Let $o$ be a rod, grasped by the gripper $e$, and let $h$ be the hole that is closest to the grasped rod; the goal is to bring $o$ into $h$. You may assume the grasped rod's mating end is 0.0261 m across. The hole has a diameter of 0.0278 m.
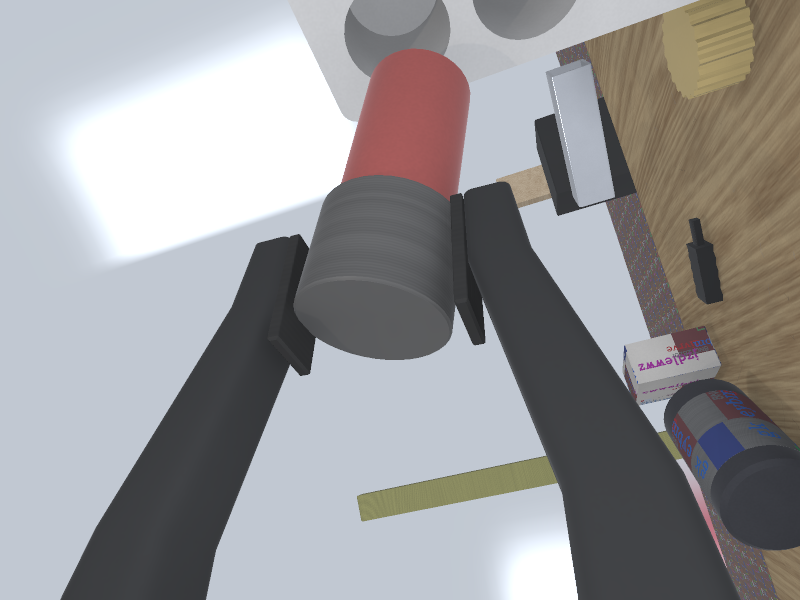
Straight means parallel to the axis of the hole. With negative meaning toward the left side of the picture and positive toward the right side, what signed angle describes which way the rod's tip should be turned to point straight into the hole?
-13°
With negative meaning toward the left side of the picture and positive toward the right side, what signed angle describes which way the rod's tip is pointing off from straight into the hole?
+13°
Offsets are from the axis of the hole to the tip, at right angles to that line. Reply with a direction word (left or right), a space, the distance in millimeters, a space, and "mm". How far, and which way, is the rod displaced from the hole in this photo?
right 3.8 mm
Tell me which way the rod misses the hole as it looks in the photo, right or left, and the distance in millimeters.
Right, 3.8 millimeters
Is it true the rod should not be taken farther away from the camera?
Yes
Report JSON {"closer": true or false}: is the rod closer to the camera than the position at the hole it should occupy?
{"closer": false}
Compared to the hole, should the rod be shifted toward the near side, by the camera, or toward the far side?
Toward the near side, 9.4 mm.
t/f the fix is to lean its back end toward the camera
true
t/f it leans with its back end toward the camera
false
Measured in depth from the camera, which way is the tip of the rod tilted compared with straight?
Toward the camera
